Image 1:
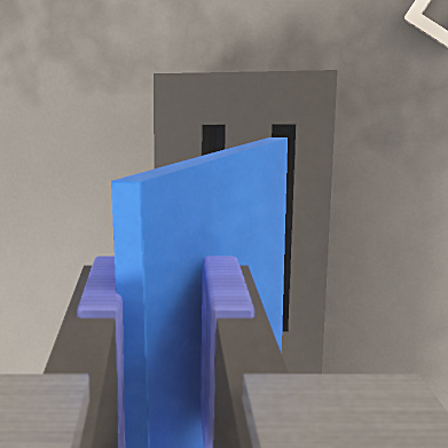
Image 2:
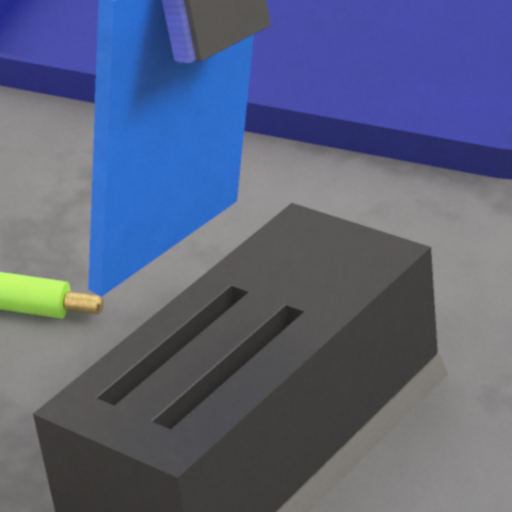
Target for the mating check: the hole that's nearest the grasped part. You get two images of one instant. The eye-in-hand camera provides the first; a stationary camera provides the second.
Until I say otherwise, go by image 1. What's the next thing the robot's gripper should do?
Swing the grasped part's tail end 11° to the right and 4° toward the top of the picture, pivoting on its tip. Shift the grasped part 2.2 mm toward the top of the picture. Then guide it straight in.
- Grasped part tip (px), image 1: [275, 256]
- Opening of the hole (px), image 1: [280, 231]
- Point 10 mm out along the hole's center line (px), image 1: [278, 236]
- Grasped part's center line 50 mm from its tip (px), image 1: [204, 317]
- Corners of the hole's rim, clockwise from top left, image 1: [272, 124], [295, 124], [287, 332], [265, 331]
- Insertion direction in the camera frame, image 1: [0.18, -0.26, 0.95]
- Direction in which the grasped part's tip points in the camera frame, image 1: [0.36, -0.31, 0.88]
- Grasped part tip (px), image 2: [165, 244]
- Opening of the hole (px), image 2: [175, 342]
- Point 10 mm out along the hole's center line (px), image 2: [169, 310]
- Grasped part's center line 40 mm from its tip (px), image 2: [174, 107]
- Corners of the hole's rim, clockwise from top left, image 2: [96, 397], [231, 284], [249, 291], [114, 405]
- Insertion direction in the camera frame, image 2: [0.11, 0.82, 0.57]
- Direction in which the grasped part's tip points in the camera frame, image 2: [-0.08, 0.78, 0.63]
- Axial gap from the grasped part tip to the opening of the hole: 28.5 mm
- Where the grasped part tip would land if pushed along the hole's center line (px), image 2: [180, 338]
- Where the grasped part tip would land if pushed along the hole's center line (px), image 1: [280, 239]
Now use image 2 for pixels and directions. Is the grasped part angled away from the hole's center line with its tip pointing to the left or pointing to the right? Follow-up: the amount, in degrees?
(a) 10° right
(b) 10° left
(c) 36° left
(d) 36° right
b
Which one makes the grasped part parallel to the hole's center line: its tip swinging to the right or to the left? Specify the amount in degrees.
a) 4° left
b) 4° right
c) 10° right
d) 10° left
c
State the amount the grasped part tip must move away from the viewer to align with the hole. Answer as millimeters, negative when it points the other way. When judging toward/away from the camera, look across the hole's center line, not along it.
-1.6
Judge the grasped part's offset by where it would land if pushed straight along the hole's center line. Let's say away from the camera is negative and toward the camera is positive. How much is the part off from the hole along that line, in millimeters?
-1.6 mm
